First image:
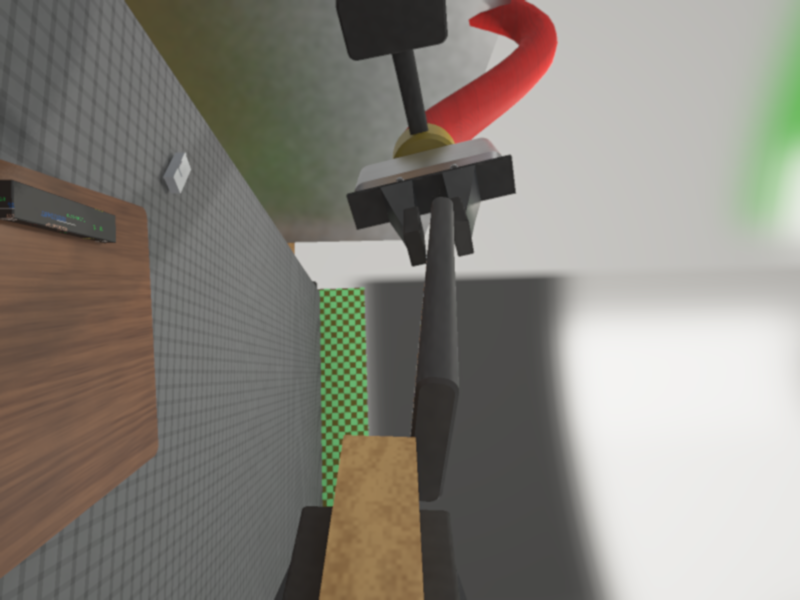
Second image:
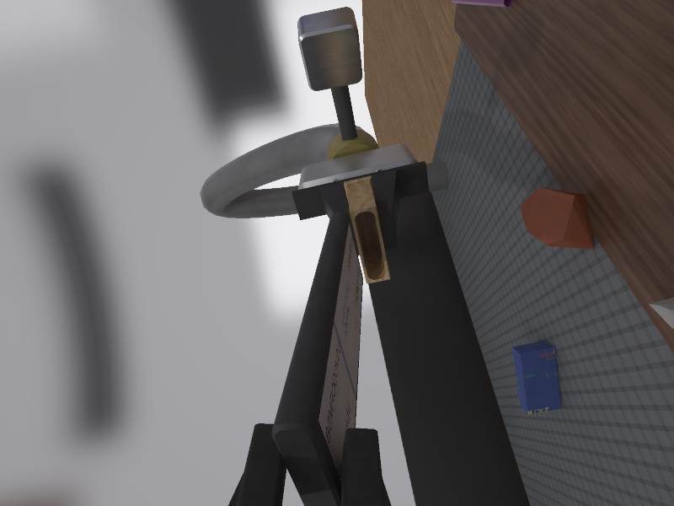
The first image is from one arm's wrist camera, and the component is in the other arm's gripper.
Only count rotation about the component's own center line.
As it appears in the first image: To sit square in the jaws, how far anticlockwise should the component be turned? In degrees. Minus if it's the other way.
17
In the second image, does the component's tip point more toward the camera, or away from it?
away
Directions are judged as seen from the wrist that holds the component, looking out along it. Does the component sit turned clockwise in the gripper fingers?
no
